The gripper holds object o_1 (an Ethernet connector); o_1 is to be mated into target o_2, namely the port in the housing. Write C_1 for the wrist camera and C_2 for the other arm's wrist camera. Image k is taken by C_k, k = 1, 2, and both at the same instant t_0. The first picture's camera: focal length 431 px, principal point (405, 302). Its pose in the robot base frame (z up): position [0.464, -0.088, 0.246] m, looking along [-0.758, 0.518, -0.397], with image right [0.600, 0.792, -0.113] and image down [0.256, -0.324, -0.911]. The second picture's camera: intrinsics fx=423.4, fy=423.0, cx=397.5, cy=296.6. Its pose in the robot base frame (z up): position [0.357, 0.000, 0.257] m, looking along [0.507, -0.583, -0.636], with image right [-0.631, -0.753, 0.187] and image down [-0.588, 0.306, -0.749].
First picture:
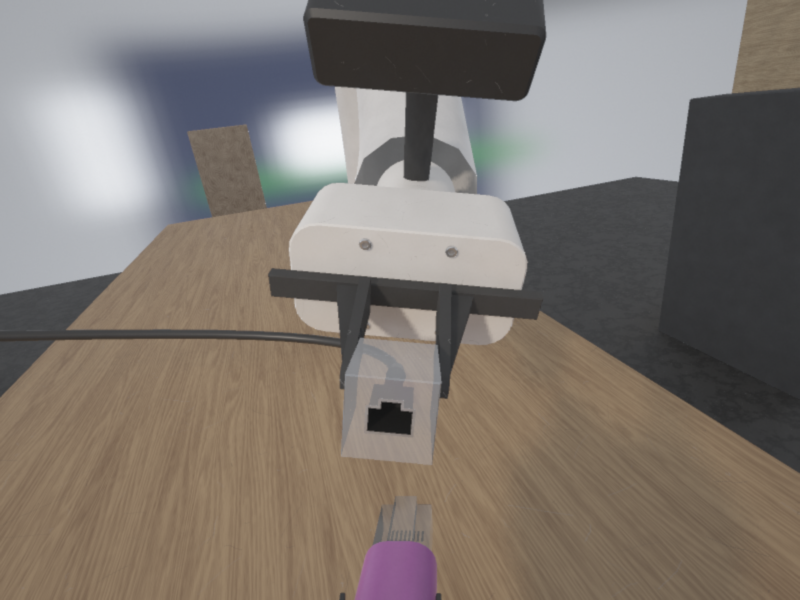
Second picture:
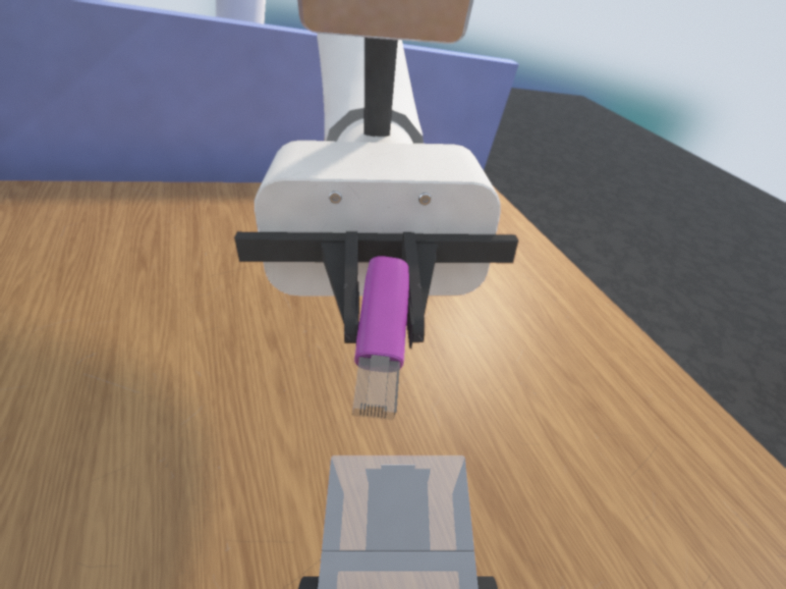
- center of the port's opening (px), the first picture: (389, 421)
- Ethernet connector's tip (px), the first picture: (407, 516)
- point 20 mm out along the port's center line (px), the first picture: (383, 466)
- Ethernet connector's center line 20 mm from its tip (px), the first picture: (398, 585)
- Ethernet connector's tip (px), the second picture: (373, 414)
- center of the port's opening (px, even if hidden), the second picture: (398, 475)
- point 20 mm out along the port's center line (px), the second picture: (398, 391)
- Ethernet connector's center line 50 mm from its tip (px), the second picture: (388, 269)
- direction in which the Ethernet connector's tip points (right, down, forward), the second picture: [-0.06, 0.81, -0.58]
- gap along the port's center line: 19.8 mm
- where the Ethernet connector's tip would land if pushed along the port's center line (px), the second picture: (370, 492)
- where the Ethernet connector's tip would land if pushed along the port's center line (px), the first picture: (409, 465)
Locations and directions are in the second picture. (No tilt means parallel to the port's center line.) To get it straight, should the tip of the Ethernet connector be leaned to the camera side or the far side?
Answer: Lean it 5° to the camera side.
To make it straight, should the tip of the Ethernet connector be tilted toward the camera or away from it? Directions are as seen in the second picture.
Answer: The tip should be tilted 5° toward the camera.
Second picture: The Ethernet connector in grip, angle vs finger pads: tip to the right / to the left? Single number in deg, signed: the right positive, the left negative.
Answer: -6
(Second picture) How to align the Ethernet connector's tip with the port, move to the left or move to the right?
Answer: right
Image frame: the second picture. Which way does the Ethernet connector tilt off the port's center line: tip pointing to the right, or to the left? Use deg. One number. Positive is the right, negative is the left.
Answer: -4
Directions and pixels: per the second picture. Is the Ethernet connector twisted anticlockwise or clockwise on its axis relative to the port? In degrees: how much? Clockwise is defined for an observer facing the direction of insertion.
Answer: anticlockwise, 8°
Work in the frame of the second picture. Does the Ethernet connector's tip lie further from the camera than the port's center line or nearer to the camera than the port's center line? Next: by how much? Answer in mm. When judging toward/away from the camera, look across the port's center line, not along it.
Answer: further, 13.2 mm
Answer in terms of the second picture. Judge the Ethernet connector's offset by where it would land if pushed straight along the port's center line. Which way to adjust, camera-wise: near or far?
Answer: Near.
